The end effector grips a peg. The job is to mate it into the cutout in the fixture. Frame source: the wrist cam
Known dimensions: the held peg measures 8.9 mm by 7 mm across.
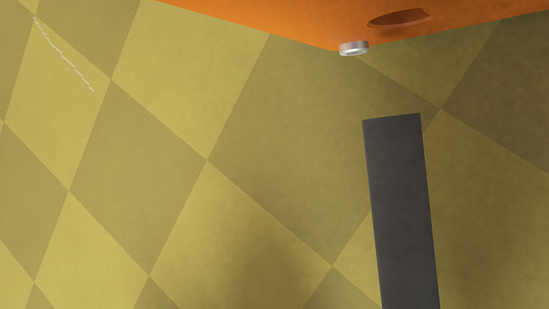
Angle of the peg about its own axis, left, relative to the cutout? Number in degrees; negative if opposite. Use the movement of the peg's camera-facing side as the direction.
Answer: -30

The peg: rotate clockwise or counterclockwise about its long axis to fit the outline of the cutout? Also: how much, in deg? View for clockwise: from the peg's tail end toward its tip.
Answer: 30° counterclockwise

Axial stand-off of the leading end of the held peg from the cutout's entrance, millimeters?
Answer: 13.0 mm

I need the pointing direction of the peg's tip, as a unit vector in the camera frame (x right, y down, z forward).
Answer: [-0.12, -0.99, -0.03]

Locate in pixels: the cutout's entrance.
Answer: (404, 18)

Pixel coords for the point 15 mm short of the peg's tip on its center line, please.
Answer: (404, 221)

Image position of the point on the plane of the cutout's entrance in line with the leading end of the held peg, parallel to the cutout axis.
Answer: (384, 23)

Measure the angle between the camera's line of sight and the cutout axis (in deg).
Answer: 78

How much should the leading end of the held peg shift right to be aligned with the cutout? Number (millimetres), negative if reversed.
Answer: 2.7

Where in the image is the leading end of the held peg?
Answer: (393, 116)

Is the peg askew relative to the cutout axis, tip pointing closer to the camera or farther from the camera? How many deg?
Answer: 0°

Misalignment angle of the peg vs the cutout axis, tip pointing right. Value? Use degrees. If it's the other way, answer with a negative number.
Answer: 0
